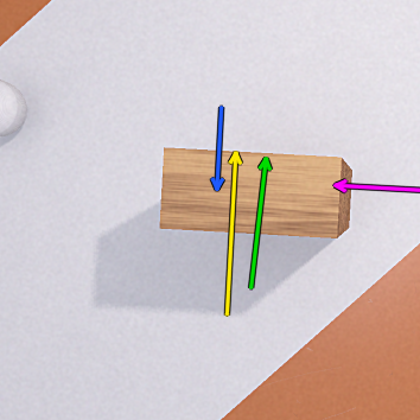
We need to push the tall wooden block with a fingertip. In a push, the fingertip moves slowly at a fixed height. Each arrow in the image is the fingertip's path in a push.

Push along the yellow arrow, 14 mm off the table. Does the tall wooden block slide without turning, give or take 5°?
No.
